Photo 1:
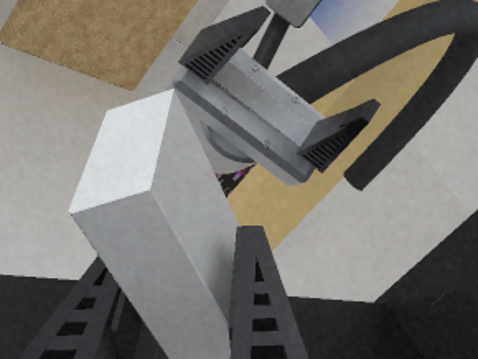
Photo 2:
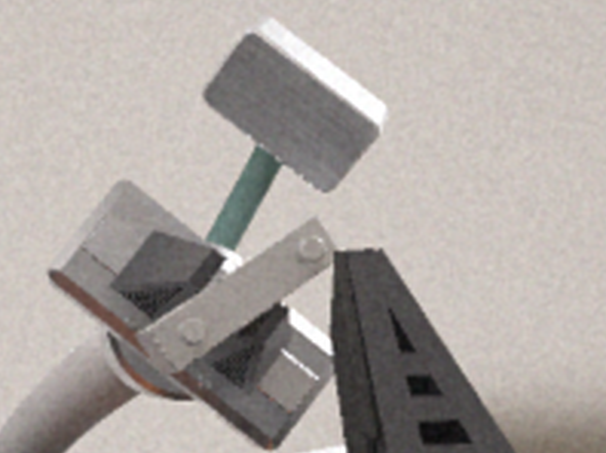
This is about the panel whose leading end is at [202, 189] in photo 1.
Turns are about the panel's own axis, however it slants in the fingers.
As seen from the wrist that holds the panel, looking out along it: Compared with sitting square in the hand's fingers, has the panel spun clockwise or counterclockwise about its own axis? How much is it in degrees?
Counterclockwise, 17.2 degrees

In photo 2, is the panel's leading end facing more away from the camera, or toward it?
Toward
